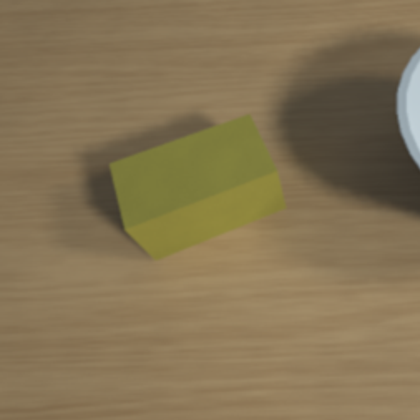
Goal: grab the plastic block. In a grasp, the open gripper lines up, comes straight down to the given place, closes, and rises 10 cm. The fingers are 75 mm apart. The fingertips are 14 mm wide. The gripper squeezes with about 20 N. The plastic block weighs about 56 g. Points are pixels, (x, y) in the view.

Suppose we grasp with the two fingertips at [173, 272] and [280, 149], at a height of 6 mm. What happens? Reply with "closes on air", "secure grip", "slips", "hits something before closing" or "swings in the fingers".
slips
